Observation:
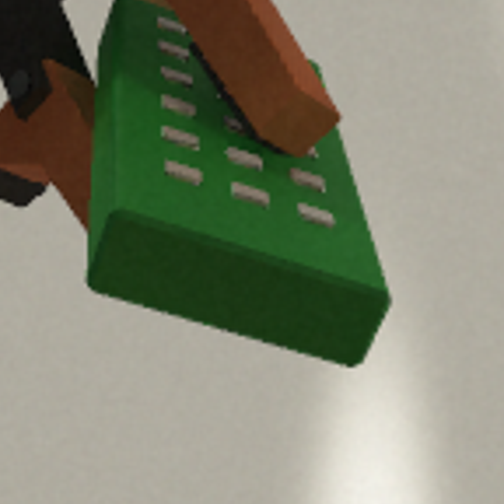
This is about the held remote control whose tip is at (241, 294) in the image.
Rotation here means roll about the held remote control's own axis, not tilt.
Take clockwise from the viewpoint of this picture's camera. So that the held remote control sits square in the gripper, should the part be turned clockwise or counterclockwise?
clockwise
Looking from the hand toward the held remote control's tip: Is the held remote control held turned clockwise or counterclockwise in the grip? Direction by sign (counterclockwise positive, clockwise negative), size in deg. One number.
-23
